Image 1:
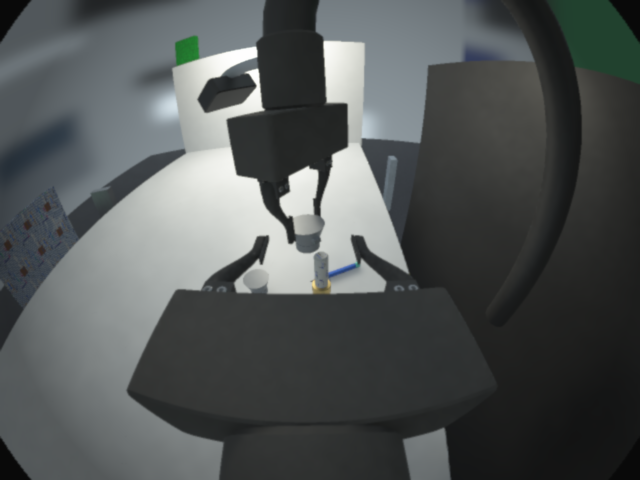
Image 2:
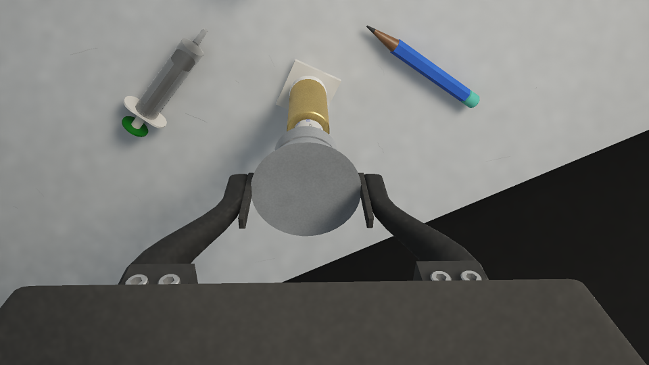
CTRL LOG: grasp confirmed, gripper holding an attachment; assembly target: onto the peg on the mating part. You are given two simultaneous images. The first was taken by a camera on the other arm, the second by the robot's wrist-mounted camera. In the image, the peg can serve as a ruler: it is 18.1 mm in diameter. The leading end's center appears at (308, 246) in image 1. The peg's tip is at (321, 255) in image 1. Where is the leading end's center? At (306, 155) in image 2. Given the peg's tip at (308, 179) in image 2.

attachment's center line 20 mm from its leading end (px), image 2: (306, 177)
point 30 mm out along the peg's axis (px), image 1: (320, 235)
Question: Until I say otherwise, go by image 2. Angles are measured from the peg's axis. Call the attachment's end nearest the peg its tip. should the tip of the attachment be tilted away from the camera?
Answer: no
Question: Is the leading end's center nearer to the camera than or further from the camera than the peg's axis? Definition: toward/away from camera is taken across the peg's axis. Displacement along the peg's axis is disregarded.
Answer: nearer
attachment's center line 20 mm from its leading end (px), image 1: (306, 232)
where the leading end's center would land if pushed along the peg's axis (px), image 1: (308, 250)
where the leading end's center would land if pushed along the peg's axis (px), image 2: (306, 147)
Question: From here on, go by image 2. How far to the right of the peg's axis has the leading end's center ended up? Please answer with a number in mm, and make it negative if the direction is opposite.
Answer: -1
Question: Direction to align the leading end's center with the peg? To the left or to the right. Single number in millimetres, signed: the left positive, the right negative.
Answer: -1
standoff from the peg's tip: 7 mm
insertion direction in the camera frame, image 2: [-0.03, -0.56, 0.83]
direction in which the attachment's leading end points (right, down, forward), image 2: [-0.04, -0.52, 0.86]
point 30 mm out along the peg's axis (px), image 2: (308, 217)
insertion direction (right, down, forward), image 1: [0.01, 0.79, 0.61]
